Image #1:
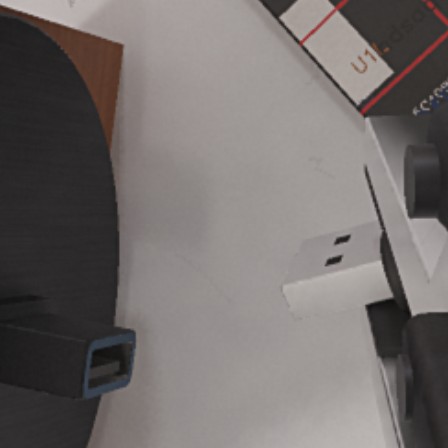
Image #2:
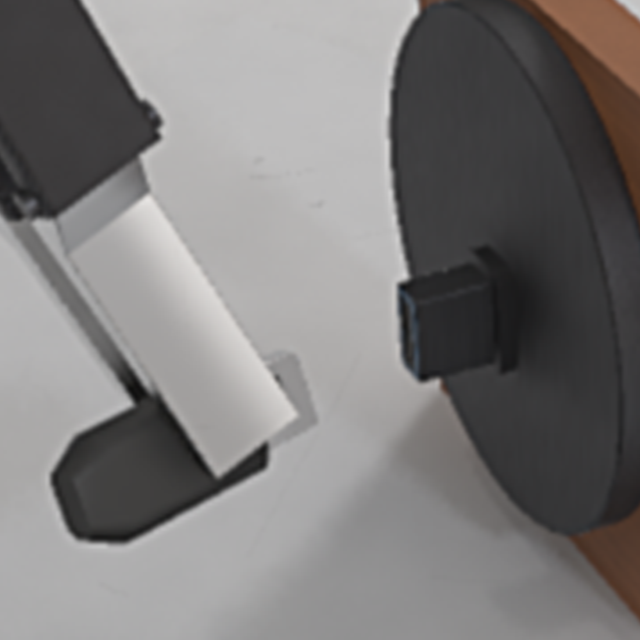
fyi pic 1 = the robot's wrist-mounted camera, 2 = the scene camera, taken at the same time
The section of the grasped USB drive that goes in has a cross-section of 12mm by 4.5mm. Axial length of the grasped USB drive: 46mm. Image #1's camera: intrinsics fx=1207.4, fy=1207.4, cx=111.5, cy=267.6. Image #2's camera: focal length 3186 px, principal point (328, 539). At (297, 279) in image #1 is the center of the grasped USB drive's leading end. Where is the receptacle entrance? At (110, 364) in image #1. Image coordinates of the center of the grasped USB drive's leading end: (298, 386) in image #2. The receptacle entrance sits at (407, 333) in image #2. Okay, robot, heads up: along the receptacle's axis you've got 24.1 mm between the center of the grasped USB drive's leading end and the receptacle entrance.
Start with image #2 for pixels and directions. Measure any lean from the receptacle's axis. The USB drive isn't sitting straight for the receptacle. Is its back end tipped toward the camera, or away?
Toward
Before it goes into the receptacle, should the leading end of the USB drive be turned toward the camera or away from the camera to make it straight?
toward
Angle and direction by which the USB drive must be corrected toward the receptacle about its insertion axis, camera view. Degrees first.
25° clockwise
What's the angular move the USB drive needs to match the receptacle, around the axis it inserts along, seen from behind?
25 degrees clockwise
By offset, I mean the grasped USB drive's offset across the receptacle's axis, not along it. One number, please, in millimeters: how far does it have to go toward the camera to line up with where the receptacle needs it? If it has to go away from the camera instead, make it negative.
-16 mm
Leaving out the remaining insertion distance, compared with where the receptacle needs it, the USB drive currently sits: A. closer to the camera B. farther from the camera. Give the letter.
A
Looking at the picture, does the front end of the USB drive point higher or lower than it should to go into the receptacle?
higher
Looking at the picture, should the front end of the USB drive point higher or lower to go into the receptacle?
lower
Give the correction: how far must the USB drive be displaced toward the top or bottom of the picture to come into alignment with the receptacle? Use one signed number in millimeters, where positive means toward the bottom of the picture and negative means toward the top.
-3 mm
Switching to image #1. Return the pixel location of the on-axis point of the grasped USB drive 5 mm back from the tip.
(339, 269)
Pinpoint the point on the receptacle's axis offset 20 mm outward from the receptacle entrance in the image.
(261, 395)
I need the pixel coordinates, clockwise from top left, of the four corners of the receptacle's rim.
(91, 350), (132, 340), (127, 377), (86, 389)
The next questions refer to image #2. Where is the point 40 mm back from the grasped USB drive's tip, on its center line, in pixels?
(99, 490)
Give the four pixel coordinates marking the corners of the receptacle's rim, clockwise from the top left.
(399, 292), (412, 307), (416, 374), (403, 359)
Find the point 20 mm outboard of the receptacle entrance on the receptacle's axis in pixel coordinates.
(289, 366)
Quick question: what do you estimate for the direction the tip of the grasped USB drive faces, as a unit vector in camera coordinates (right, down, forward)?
[0.70, -0.40, 0.59]
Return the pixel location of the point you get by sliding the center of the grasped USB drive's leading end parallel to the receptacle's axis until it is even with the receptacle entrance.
(445, 345)
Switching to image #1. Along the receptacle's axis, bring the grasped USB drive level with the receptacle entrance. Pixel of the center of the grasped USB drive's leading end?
(105, 247)
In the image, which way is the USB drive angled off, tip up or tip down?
Tip down
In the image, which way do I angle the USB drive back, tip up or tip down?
Tip up
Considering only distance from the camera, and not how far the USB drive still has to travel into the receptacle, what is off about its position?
It is too close to the camera
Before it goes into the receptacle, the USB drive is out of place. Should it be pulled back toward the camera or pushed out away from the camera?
Pushed out
